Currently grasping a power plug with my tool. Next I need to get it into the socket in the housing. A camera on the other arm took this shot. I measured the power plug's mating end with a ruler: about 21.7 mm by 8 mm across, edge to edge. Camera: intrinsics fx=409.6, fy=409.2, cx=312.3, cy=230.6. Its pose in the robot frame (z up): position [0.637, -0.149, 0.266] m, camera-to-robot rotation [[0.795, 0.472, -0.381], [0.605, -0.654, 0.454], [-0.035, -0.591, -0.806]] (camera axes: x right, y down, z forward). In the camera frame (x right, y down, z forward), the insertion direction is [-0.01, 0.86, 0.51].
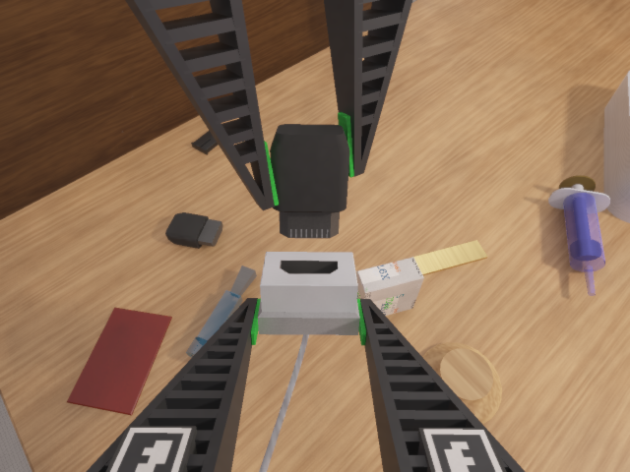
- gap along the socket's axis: 15.6 mm

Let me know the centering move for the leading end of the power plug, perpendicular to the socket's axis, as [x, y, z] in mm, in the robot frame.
[0.1, 0.1, 0.0]
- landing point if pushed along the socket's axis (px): (308, 267)
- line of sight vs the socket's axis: 54.4°
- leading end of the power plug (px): (309, 233)

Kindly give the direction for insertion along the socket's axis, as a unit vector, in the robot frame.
[0.20, -0.34, -0.92]
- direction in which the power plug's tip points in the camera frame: [-0.01, 0.86, 0.51]
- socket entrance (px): (309, 267)
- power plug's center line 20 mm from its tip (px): (309, 183)

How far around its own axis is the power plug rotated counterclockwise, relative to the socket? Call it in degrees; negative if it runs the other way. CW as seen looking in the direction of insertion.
0.0

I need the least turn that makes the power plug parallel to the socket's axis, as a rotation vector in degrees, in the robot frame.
[0, 0, 0]

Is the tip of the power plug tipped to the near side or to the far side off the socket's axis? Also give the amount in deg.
0.0°

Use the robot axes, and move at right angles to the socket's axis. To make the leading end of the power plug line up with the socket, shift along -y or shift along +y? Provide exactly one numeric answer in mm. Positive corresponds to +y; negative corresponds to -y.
0.1
